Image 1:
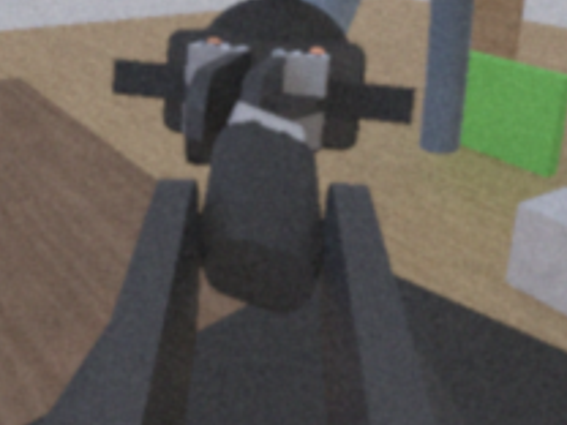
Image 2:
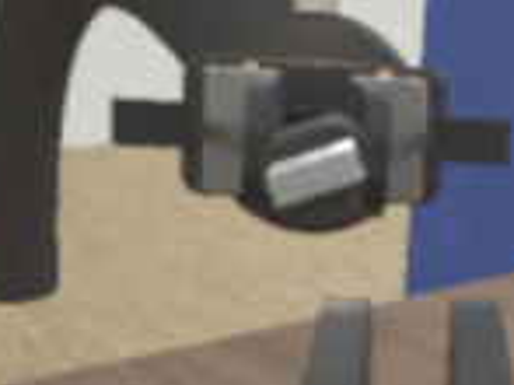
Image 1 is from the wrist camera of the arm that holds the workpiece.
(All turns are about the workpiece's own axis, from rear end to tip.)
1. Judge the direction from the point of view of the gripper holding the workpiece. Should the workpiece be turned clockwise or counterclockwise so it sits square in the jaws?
Counterclockwise
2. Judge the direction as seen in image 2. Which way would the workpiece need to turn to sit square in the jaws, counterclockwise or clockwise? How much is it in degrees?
Clockwise, 21 degrees
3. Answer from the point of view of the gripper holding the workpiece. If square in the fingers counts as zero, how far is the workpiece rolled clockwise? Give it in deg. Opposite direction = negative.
21
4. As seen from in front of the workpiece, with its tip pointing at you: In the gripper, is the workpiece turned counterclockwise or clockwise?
Counterclockwise
